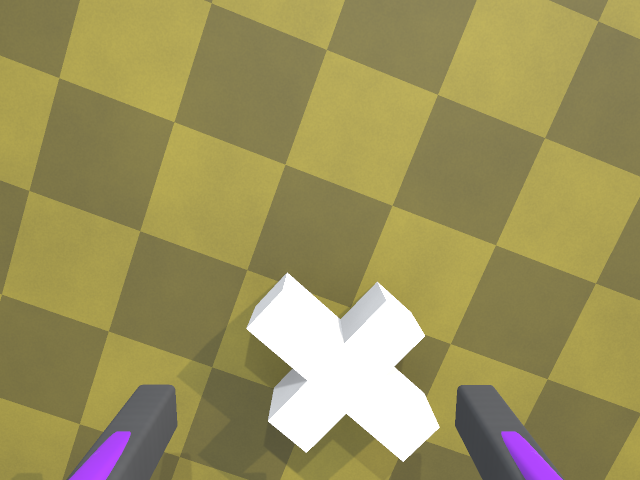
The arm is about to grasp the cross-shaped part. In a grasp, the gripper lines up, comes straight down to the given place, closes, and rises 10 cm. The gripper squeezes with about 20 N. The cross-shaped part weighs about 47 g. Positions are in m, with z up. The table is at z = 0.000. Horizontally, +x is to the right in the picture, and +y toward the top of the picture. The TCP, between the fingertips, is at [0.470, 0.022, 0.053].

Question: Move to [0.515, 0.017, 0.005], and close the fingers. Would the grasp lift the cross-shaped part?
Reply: No.

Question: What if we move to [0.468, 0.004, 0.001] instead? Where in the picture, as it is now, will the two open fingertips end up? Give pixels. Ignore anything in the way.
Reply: [213, 376] and [409, 376]

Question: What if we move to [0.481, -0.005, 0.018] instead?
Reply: [237, 421] and [451, 421]

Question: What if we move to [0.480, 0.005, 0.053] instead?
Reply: [214, 460] and [486, 460]

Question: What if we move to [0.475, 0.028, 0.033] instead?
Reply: [209, 356] and [452, 356]

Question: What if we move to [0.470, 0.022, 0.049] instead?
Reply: [181, 398] and [451, 398]

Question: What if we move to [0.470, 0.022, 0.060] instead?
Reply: [169, 419] and [462, 419]
